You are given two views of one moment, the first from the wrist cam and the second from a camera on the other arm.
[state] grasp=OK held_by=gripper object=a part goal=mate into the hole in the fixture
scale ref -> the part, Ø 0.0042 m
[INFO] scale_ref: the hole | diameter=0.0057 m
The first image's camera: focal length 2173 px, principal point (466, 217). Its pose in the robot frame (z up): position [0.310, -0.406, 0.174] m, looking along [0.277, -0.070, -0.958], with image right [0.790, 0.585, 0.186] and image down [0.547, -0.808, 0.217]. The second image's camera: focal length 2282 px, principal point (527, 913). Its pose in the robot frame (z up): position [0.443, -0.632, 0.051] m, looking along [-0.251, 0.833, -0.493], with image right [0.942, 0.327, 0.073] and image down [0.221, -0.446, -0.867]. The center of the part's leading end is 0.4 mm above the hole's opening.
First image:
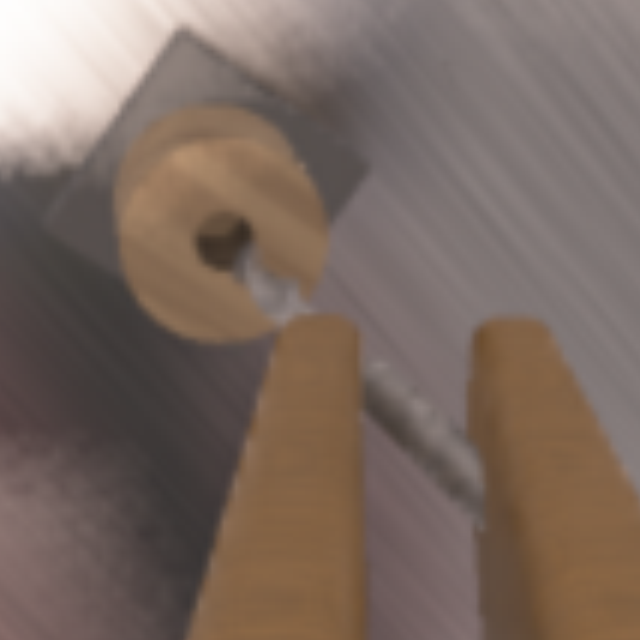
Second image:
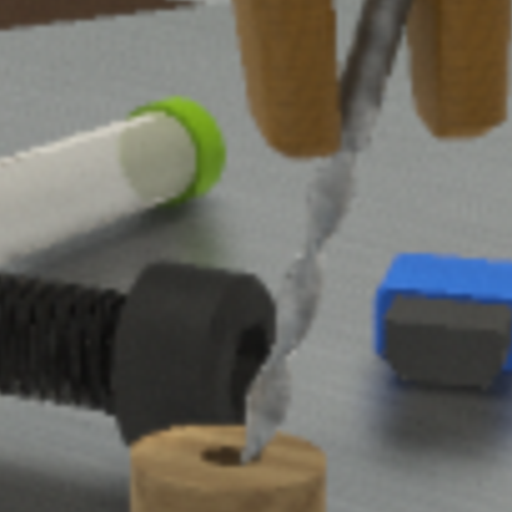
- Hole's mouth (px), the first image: (225, 241)
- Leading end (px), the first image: (245, 261)
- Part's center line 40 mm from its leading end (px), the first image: (416, 426)
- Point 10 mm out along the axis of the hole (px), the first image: (234, 267)
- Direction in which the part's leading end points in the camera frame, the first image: [-0.42, -0.30, 0.86]
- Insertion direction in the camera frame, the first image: [-0.19, -0.22, 0.96]
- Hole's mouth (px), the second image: (229, 456)
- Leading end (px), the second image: (250, 458)
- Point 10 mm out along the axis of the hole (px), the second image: (230, 355)
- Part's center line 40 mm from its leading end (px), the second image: (373, 50)
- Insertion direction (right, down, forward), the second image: [-0.07, 0.87, 0.49]
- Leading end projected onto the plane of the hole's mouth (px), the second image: (250, 462)
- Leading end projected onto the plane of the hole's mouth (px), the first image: (244, 260)
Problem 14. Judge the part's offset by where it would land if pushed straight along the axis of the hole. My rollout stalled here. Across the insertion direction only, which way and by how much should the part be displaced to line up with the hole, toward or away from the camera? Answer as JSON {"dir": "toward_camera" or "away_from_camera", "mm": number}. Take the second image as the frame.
{"dir": "away_from_camera", "mm": 1.5}
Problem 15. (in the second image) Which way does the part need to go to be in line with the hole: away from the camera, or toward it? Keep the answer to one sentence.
It needs to go away from the camera.
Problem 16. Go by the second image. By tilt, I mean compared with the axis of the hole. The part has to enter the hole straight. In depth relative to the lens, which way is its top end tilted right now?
Toward the lens
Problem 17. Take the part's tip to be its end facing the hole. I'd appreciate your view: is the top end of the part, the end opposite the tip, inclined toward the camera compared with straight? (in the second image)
Yes
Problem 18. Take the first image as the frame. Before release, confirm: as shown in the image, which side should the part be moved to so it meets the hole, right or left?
Left
